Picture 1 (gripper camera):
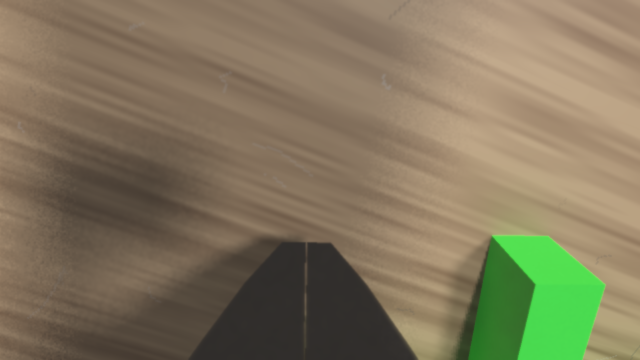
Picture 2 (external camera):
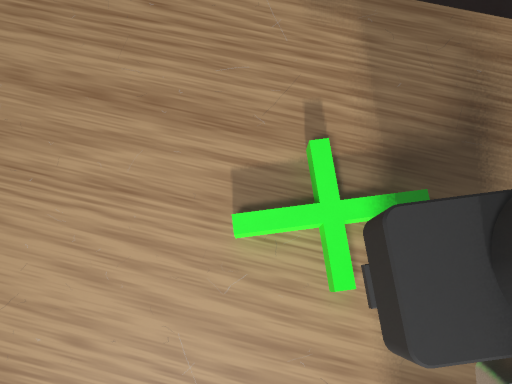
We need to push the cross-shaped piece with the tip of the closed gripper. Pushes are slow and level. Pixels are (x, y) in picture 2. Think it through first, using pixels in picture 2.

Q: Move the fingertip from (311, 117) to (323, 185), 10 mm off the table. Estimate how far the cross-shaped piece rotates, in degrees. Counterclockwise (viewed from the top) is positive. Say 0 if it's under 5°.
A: Center of mass: (329, 214)
Looking along the push, its line passes 1 mm right of the center of mass.
That leaves almost no lever to turn it.
Answer: 0
